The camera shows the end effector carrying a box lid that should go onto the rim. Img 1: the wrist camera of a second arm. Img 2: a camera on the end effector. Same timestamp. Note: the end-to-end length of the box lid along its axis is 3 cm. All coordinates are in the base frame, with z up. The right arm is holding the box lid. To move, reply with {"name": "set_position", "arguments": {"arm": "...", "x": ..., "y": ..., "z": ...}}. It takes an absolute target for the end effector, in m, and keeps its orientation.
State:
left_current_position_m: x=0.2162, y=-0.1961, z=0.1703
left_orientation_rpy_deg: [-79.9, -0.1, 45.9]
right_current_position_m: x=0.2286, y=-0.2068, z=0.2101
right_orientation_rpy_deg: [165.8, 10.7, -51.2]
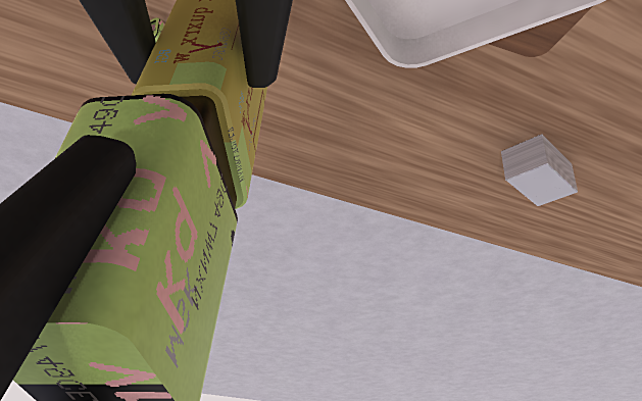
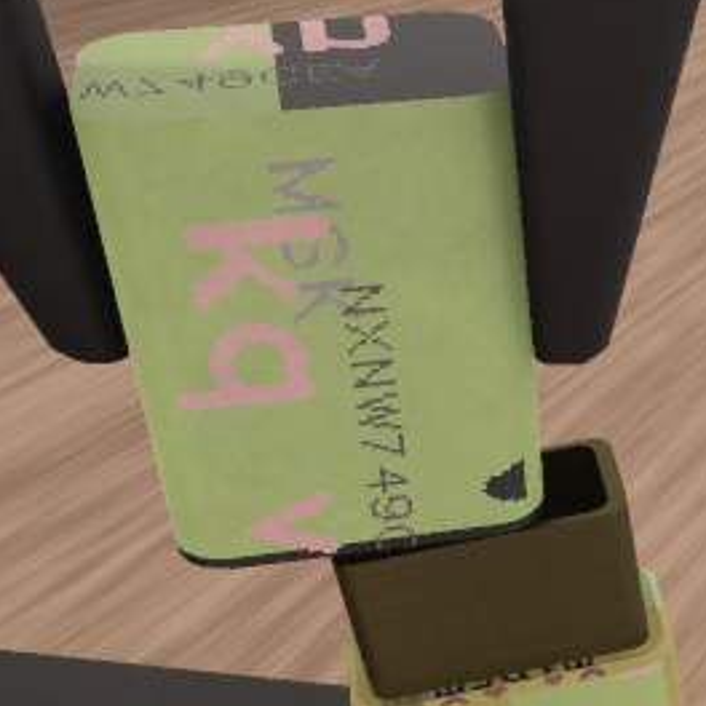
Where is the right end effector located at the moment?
x=0.2286, y=-0.2068, z=0.2101
